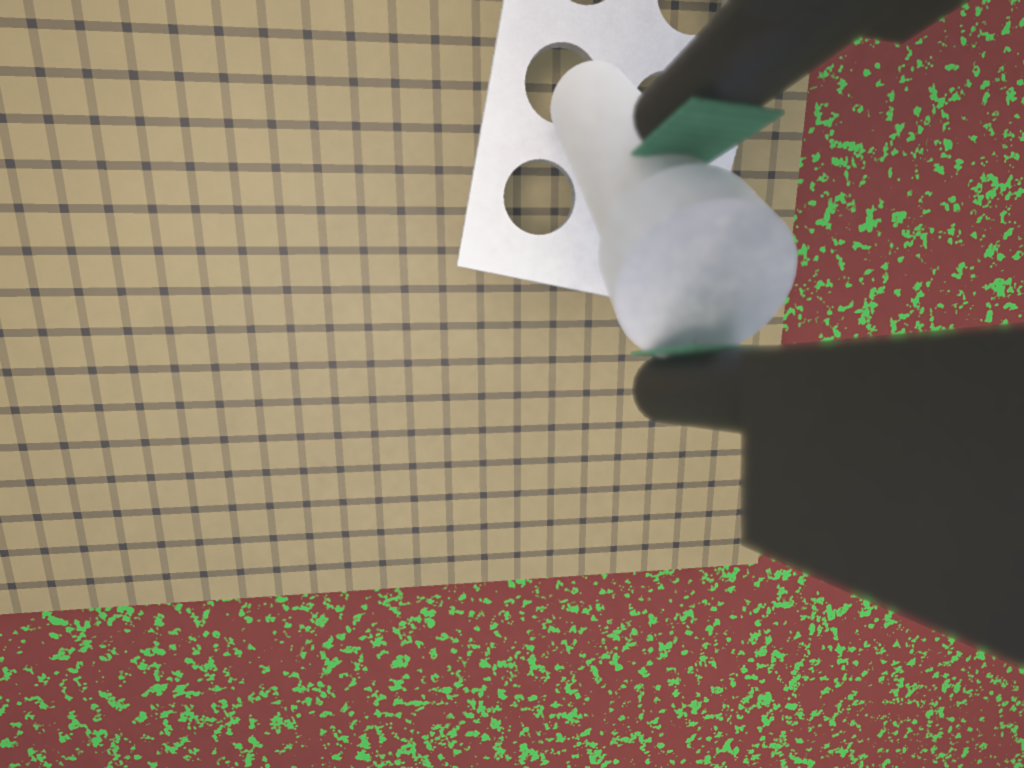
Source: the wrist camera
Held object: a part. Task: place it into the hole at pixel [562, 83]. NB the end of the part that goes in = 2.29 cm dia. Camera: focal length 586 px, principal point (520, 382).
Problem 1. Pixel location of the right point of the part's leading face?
(626, 107)
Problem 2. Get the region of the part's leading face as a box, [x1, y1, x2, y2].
[554, 64, 627, 143]
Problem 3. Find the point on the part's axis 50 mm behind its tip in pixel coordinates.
(631, 170)
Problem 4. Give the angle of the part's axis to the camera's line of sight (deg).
18.2°
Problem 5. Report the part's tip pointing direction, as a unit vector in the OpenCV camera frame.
[-0.08, -0.64, 0.76]
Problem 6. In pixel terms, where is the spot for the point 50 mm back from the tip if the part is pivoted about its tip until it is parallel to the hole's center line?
(650, 48)
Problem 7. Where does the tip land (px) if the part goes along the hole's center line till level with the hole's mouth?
(570, 124)
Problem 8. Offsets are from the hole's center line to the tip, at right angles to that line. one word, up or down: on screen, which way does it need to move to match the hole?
up
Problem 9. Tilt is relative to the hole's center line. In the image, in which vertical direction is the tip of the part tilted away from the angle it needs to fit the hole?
Up
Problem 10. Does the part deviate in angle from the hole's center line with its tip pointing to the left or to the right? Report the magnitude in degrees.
Right, 1.4°
